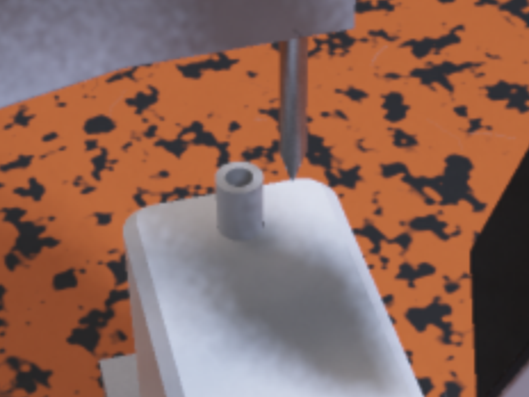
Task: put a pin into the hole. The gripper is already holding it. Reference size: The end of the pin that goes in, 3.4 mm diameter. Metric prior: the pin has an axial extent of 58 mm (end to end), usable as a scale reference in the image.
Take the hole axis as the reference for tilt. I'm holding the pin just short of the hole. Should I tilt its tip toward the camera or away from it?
Toward the camera.
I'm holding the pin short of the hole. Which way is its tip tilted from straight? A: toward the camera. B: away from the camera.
B
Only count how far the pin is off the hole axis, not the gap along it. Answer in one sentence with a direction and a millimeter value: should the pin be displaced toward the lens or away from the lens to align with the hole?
It should be displaced 2.1 mm away from the lens.
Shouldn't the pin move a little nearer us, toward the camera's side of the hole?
No
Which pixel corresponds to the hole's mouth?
[239, 177]
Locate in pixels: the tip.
[292, 180]
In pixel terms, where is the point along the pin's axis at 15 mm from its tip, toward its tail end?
[293, 89]
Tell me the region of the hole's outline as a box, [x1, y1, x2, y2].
[224, 167, 253, 186]
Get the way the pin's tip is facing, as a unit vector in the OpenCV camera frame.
[0.06, 0.69, 0.72]
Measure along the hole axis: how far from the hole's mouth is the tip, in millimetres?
1.2 mm
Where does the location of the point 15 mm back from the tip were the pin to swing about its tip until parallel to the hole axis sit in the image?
[292, 85]
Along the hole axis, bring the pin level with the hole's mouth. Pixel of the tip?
[292, 187]
